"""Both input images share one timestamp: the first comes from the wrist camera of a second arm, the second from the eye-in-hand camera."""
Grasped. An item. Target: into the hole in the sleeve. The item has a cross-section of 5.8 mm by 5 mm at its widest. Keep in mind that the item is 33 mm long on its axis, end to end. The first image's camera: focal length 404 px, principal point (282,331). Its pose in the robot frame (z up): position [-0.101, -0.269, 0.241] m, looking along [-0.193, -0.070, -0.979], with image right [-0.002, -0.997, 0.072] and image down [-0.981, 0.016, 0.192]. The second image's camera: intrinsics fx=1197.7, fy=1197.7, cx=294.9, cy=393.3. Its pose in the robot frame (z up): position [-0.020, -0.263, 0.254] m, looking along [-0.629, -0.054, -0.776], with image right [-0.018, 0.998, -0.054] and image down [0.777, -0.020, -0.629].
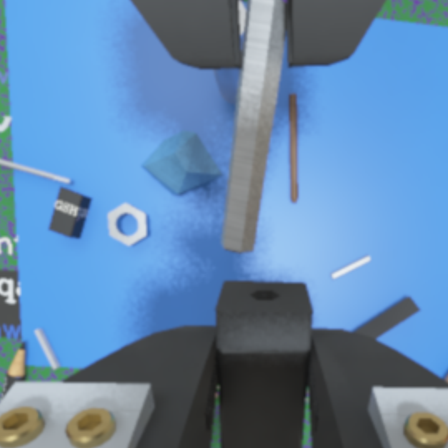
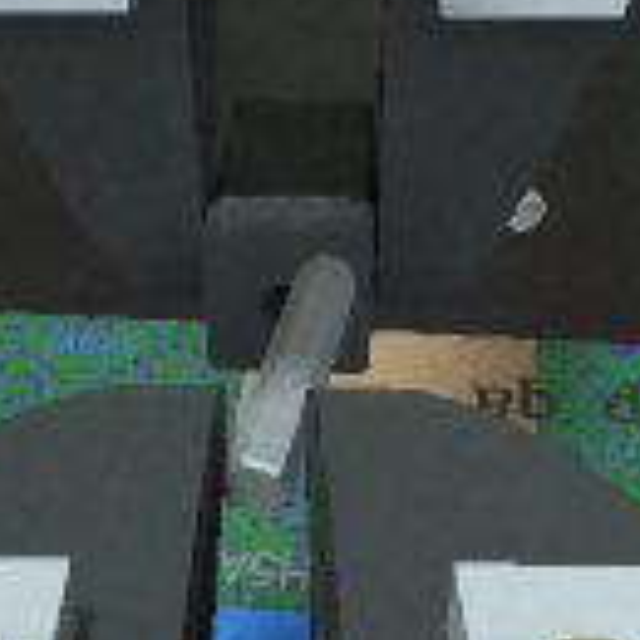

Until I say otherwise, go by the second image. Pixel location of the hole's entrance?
(287,307)
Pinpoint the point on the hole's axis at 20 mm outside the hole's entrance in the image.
(275,417)
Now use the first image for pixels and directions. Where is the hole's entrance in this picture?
(264,295)
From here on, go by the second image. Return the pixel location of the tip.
(328,277)
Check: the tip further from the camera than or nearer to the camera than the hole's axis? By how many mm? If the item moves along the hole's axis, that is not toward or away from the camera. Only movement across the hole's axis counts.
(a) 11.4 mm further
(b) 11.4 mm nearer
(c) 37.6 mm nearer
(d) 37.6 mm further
b
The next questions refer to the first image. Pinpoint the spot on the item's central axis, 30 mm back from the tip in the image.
(265,26)
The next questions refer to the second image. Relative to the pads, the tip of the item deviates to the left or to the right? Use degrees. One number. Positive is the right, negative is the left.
11.4
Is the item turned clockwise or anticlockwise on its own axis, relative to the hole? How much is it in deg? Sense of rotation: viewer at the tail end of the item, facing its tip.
Clockwise, 15.4 deg
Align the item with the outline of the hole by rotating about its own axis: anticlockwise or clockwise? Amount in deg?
Anticlockwise, 15.4 deg
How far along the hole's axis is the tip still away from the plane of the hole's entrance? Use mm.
12.2 mm
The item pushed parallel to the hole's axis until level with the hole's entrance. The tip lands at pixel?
(331,217)
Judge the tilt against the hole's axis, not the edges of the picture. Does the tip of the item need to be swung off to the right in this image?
No.
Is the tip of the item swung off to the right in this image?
Yes.
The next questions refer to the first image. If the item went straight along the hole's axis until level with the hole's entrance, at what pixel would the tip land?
(237,316)
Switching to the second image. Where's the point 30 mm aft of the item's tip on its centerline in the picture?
(261,468)
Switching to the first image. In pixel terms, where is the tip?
(237,248)
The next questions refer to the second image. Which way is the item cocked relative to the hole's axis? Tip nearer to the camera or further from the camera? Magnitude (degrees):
Further, 1.0 deg
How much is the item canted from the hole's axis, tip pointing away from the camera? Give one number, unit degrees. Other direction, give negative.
1.0
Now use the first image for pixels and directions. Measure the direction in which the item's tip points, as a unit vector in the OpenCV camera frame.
[-0.17, 0.87, 0.45]
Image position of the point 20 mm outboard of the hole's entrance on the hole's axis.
(267,191)
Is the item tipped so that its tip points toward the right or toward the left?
Its tip points toward the left.
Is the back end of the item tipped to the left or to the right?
right
